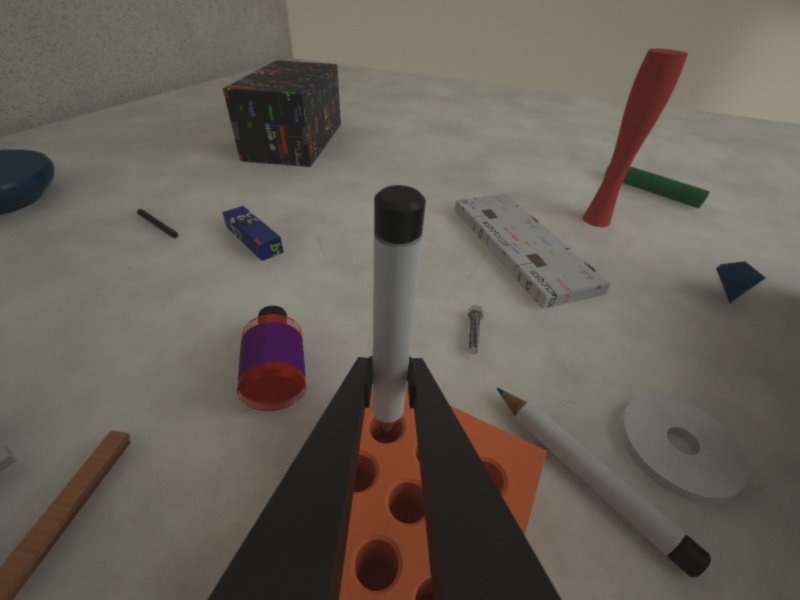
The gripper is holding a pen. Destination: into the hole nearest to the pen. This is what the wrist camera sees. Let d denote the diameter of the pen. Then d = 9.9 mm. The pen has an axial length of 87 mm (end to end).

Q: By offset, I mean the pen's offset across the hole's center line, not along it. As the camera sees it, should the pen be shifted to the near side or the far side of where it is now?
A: the far side
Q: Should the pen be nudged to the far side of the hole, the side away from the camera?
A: Yes
